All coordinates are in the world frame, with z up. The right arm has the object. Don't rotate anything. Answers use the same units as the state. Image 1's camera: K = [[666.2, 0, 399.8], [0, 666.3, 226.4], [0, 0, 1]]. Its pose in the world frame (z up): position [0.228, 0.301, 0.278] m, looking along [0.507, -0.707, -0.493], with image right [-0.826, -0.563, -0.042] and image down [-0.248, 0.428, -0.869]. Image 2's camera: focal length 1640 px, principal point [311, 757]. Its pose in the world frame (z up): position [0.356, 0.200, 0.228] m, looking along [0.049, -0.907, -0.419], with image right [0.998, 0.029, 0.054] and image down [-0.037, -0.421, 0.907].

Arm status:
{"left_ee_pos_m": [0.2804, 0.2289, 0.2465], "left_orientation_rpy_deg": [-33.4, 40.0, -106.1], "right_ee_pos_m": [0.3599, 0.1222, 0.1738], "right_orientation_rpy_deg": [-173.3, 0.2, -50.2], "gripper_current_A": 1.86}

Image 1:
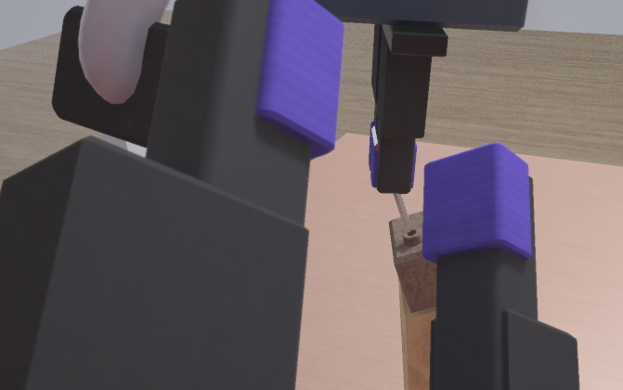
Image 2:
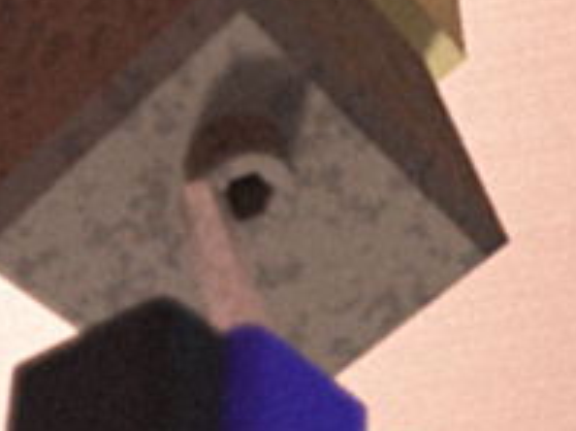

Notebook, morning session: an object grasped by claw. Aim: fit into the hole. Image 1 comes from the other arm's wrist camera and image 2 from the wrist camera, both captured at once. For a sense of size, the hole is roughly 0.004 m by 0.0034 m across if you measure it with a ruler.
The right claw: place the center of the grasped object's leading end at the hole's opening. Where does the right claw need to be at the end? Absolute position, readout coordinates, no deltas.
[0.3632, 0.1156, 0.1674]

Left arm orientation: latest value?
[-33.4, 40.0, -106.1]
